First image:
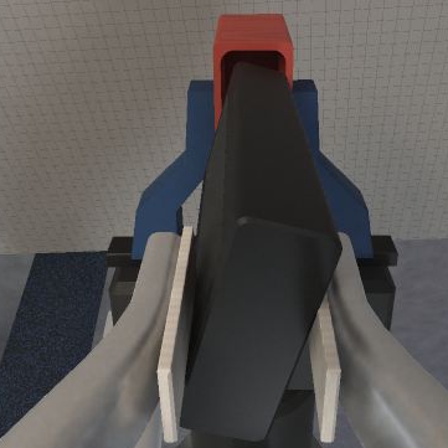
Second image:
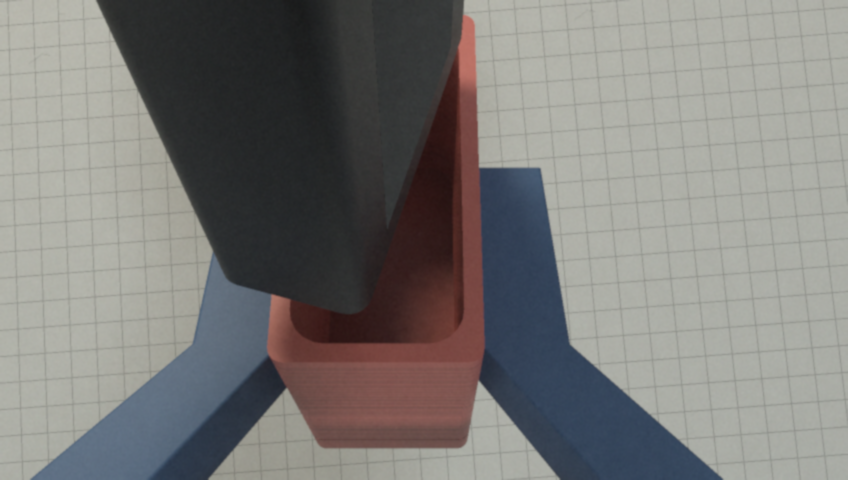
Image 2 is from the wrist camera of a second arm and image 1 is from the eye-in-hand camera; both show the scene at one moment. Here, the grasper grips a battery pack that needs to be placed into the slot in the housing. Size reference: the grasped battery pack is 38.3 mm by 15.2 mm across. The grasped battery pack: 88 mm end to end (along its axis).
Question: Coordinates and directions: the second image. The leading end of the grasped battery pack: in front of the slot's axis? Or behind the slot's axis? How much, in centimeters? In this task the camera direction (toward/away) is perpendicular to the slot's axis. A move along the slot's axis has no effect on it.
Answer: 0.03 cm in front
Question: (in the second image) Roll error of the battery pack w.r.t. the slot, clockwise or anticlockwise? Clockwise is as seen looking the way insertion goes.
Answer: clockwise
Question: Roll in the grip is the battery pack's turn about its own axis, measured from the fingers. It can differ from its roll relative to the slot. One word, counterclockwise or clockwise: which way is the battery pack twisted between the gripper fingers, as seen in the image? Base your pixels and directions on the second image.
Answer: clockwise
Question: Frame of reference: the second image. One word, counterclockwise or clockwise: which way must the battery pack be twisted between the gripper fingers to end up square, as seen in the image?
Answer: counterclockwise
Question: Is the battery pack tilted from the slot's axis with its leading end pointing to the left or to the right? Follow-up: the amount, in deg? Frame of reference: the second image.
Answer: 1° left
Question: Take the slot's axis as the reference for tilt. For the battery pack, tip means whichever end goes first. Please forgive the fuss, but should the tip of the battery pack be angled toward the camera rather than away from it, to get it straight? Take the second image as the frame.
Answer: No
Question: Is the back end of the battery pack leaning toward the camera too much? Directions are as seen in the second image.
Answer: No
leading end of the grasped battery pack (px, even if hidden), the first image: (243, 131)
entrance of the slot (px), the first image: (253, 120)
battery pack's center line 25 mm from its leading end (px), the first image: (245, 166)
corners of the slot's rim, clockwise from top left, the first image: (220, 50), (286, 50), (282, 183), (223, 183)
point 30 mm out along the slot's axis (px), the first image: (254, 164)
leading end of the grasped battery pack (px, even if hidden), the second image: (352, 143)
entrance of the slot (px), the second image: (380, 170)
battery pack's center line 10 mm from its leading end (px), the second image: (344, 83)
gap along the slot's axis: 0.66 cm
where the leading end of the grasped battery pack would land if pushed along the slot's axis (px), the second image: (356, 175)
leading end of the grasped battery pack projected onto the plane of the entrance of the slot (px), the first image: (243, 122)
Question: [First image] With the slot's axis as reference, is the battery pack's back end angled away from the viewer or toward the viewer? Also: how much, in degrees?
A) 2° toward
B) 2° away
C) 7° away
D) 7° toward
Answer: A
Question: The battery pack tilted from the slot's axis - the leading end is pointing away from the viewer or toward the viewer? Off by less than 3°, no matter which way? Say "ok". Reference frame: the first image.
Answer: ok
